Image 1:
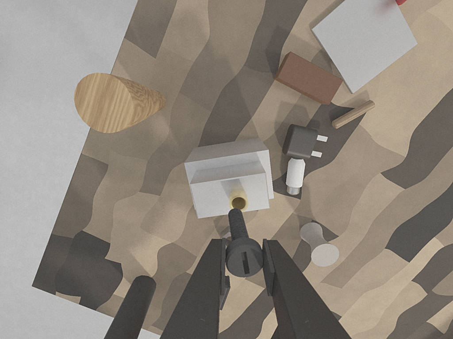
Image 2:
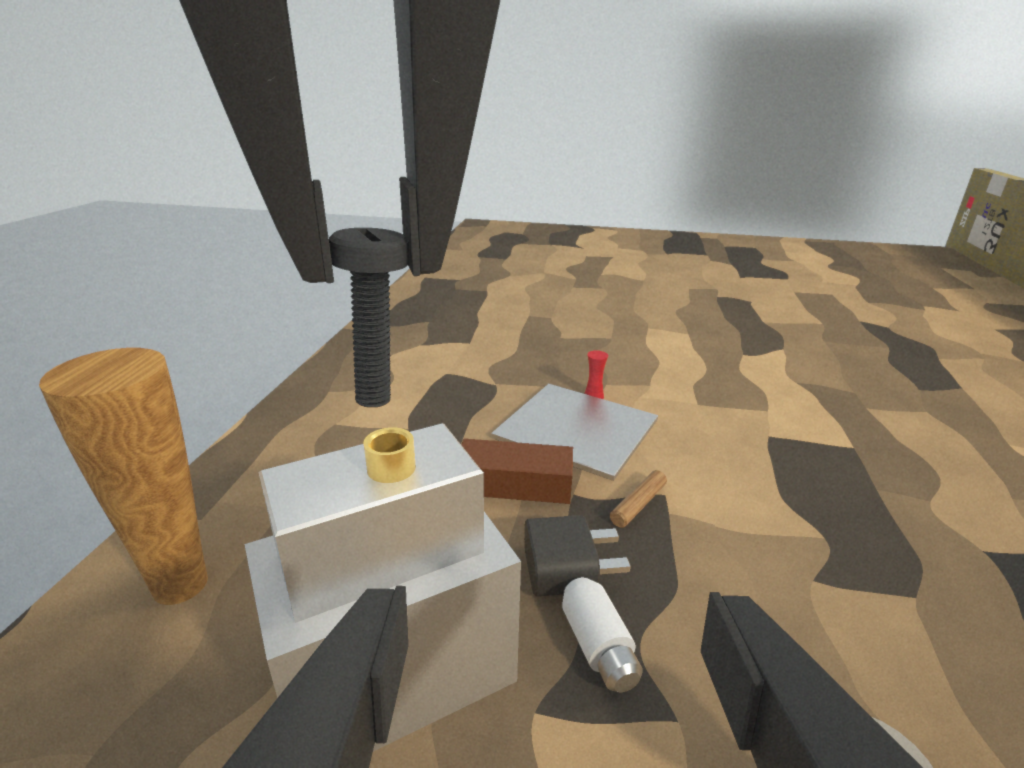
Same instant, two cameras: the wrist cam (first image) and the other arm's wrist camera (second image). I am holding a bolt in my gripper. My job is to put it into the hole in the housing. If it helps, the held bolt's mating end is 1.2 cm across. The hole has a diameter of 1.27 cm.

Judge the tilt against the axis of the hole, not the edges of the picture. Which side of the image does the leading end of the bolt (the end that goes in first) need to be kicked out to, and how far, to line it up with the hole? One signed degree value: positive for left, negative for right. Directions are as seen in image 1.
-4°
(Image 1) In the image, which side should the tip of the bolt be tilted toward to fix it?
Right
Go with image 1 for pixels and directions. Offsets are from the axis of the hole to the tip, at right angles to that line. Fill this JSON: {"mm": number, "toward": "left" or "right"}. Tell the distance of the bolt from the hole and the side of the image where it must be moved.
{"mm": 3.8, "toward": "right"}
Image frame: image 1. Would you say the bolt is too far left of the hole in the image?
Yes
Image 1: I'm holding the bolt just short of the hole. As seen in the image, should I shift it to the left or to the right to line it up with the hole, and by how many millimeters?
To the right, 3.8 mm
